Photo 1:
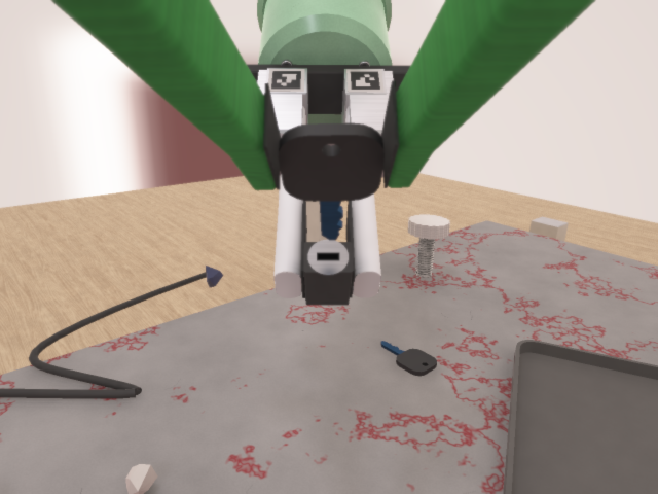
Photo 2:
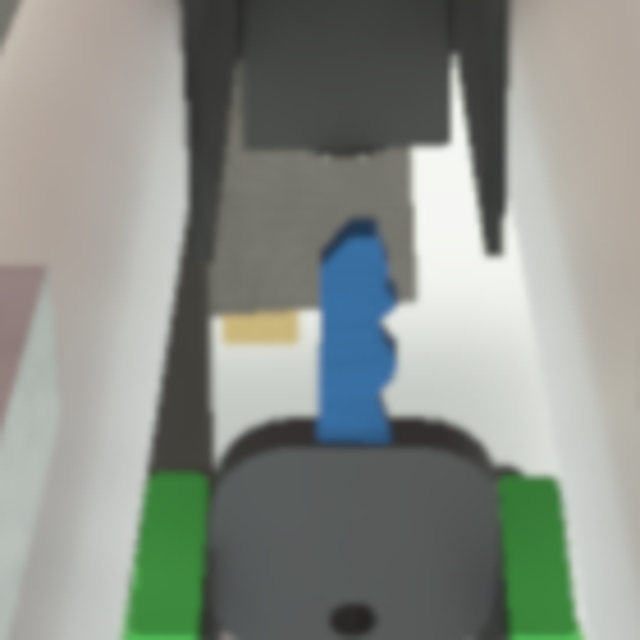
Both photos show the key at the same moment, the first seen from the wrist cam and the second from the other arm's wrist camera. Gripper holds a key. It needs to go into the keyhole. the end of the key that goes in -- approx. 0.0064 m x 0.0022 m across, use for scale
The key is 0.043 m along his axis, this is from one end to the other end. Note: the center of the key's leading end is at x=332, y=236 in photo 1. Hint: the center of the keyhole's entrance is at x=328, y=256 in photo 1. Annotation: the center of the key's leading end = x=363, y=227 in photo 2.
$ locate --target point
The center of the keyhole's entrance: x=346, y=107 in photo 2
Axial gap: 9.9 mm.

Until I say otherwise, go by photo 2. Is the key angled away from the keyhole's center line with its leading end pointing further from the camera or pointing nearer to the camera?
Nearer
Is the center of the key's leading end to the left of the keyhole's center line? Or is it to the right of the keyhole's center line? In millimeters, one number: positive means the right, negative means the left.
1.2
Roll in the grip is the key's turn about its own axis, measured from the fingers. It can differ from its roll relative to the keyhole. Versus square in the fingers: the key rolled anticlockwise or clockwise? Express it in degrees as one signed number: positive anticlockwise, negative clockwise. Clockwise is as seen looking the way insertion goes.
0.0
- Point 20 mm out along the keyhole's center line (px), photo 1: x=329, y=218
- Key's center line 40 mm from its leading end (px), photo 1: x=331, y=139
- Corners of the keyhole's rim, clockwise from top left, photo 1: x=316, y=252, x=339, y=252, x=340, y=260, x=316, y=260
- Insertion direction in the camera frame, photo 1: [-0.02, 0.53, 0.85]
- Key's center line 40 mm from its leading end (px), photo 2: x=352, y=618
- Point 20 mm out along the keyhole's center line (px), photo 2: x=349, y=331
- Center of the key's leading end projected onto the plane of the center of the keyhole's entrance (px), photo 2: x=362, y=113
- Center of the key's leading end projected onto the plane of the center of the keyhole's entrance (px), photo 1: x=332, y=254
